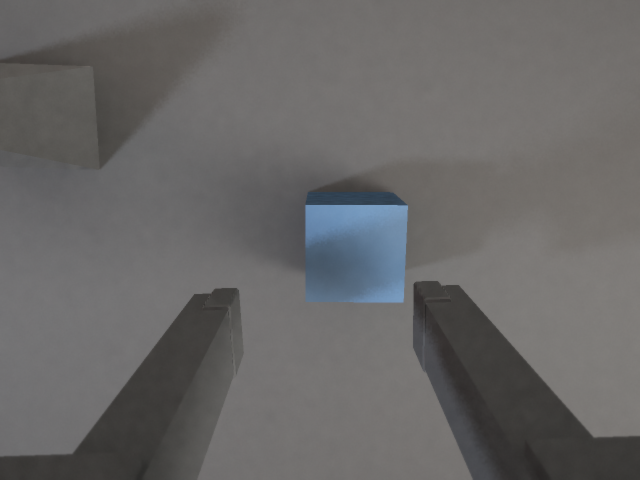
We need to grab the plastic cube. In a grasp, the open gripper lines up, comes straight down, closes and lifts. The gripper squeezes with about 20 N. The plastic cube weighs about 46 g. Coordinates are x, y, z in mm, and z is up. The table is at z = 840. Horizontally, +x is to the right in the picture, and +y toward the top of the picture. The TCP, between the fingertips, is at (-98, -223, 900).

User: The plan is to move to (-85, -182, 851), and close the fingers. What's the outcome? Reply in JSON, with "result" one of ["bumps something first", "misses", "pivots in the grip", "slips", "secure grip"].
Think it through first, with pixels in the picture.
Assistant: Open fingertips: (286, 184) and (425, 179)
Their height above the table: 11 mm
Way in: clear.
The fingers overlap it by 26 mm from their tips.
Width at the pads: 37 mm
Once gripped, the pads press on it head-on.
Weight: about 46 g
Center of mass: (352, 243), 18 mm horizontally from the middle of where it's gripped
The pads can hold that.
Answer: {"result": "secure grip"}

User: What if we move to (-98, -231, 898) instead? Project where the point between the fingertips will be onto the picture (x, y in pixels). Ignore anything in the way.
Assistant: (327, 339)

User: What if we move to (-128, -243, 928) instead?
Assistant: (222, 422)

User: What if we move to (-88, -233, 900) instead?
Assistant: (356, 347)

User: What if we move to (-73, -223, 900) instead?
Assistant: (403, 318)
